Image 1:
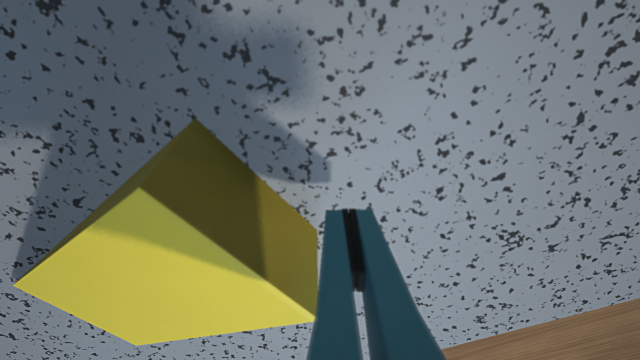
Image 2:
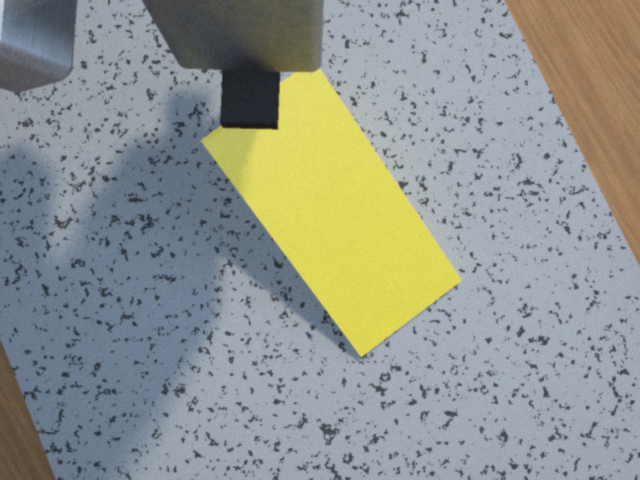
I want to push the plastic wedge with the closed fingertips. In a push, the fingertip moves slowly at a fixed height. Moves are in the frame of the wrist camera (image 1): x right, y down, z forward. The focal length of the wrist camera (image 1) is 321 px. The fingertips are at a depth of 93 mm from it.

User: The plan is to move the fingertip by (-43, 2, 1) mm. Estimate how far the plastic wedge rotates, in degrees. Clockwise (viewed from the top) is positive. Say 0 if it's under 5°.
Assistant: -11

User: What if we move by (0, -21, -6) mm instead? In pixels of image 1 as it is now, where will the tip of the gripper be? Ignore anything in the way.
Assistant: (349, 141)
